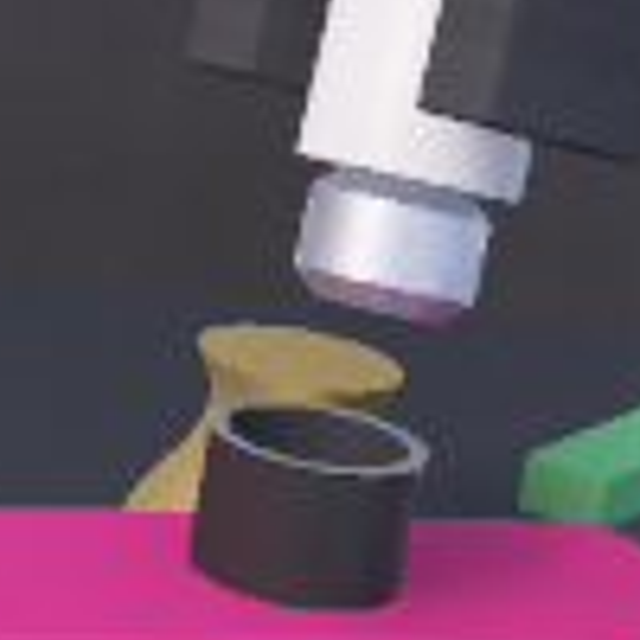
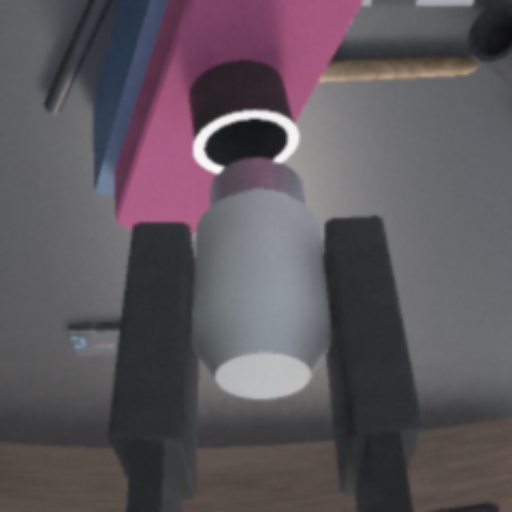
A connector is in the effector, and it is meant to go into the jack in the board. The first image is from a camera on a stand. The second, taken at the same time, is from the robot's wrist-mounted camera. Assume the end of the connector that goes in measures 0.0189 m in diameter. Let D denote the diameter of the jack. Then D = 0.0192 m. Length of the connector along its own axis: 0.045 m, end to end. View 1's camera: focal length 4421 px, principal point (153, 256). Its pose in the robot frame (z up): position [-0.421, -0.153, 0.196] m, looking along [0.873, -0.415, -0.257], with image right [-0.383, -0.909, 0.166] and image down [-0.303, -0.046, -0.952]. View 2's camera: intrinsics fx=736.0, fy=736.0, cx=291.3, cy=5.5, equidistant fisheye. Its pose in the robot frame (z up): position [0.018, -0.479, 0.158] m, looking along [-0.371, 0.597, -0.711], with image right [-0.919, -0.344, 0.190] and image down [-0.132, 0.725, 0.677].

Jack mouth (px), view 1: (318, 436)
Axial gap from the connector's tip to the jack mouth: 13.4 mm
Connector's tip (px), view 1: (376, 310)
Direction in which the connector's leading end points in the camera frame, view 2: [-0.06, -0.52, 0.85]
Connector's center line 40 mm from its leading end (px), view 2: (262, 349)
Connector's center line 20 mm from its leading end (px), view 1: (420, 121)
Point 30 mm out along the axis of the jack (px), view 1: (370, 157)
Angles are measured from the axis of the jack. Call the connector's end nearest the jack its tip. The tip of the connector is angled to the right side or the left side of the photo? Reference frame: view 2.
It is angled to the right side.
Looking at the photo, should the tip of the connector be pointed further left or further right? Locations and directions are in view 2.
It should be pointed further left.
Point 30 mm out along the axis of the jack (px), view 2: (270, 265)
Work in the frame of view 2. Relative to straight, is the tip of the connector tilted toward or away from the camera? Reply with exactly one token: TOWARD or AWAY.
AWAY
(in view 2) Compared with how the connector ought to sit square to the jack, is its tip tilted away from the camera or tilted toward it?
Away from the camera
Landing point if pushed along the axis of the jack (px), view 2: (246, 130)
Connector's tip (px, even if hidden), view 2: (256, 182)
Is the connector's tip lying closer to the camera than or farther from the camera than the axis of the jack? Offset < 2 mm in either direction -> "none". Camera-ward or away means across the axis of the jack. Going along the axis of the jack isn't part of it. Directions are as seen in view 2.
Closer
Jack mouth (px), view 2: (246, 144)
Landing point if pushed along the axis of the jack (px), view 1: (353, 432)
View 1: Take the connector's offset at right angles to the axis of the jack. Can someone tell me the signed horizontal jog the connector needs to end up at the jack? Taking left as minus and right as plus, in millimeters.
-3.5 mm
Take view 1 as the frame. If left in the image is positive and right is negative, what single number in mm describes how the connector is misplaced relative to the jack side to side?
-3.5 mm
